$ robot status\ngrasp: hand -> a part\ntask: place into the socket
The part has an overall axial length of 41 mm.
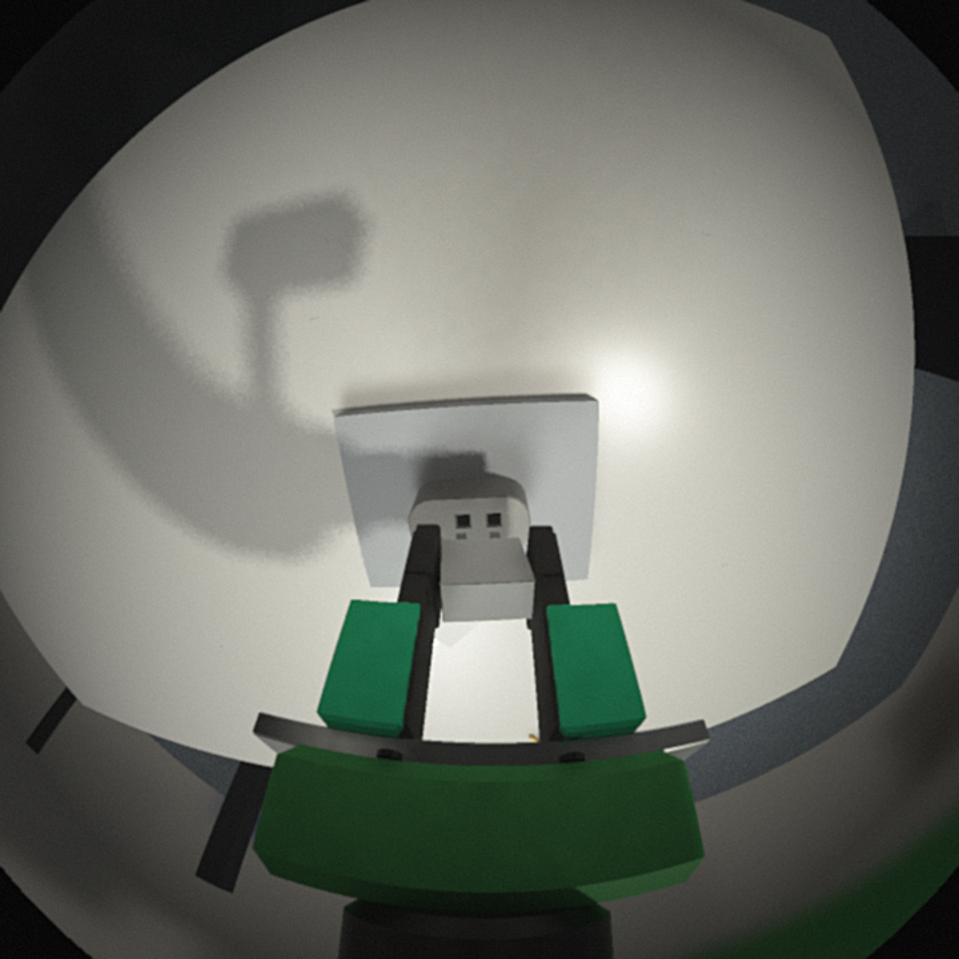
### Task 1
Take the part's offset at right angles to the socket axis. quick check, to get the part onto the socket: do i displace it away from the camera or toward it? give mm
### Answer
toward the camera, 1 mm

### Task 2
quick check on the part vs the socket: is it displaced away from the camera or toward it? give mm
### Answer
away from the camera, 1 mm

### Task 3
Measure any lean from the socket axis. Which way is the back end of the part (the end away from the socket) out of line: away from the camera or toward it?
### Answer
Toward it

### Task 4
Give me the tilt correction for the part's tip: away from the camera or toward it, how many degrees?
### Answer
Toward the camera, 6°

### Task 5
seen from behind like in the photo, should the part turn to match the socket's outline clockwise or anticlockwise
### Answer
anticlockwise

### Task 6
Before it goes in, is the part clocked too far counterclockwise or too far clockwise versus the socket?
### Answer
clockwise

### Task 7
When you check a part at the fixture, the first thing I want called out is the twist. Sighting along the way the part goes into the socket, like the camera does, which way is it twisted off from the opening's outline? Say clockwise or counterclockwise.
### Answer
clockwise

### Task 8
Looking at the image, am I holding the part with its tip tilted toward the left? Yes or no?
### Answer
Yes
